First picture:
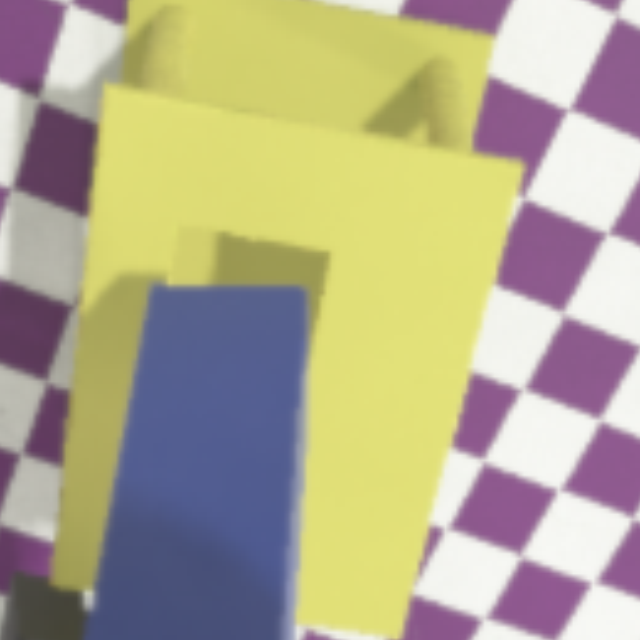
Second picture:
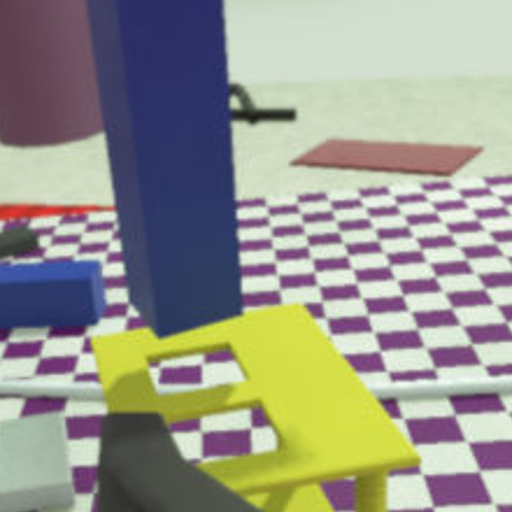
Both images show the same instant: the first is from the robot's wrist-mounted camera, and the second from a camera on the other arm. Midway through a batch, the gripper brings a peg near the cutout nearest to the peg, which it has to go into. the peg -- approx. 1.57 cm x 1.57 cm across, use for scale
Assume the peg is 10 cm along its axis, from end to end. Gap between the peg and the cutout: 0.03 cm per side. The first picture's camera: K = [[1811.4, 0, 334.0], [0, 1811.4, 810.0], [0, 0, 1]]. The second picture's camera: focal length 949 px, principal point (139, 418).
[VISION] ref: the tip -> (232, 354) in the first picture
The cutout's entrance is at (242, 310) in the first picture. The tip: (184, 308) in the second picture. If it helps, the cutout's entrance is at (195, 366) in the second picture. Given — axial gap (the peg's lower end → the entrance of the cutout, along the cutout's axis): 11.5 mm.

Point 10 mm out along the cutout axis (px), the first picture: (239, 353)
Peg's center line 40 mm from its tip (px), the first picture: (201, 603)
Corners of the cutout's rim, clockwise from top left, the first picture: (177, 225), (329, 253), (302, 389), (158, 365)
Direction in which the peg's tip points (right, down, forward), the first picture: [0.03, -0.72, 0.69]
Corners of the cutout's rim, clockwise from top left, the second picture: (144, 355), (228, 341), (249, 379), (158, 394)
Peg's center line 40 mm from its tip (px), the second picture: (160, 76)
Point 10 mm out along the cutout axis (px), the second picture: (190, 316)
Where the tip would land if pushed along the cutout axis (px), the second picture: (190, 366)
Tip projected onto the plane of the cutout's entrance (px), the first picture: (235, 304)
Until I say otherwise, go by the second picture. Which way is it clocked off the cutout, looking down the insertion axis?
Counterclockwise
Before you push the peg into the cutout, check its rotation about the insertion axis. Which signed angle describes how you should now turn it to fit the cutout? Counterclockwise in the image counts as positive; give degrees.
-11°
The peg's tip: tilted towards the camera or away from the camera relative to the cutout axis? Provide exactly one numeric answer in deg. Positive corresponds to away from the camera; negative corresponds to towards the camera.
5
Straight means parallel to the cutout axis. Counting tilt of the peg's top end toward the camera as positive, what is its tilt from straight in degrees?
5°
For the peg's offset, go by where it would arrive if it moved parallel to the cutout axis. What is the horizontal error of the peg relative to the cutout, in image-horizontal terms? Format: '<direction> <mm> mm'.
left 0.9 mm
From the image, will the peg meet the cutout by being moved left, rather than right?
No
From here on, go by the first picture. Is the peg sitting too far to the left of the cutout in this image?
Yes
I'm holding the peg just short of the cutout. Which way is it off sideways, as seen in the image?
Left.
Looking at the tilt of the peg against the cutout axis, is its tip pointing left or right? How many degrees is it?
Right, 1 degree
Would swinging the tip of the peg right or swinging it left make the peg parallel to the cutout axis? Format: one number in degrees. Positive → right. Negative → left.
-1
